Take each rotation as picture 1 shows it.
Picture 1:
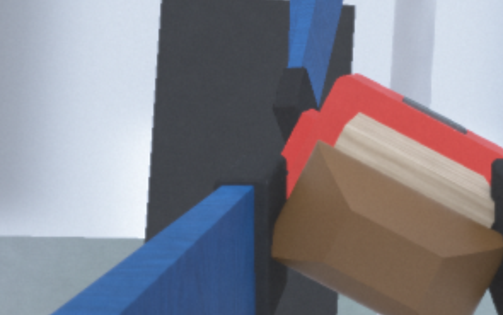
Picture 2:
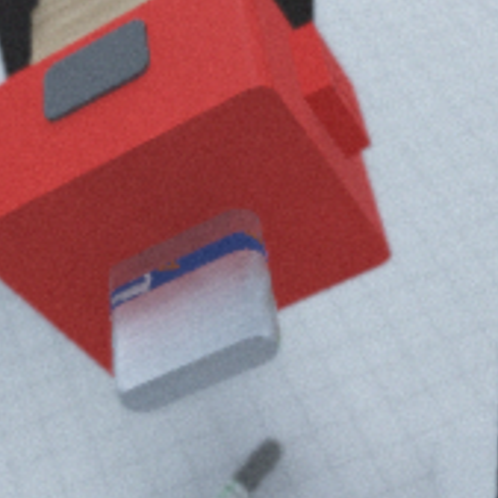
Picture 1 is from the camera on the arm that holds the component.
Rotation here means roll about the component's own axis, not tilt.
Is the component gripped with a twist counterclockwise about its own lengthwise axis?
No
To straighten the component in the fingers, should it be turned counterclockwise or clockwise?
Counterclockwise
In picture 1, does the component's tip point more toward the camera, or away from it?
Away
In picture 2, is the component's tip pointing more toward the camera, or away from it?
Toward
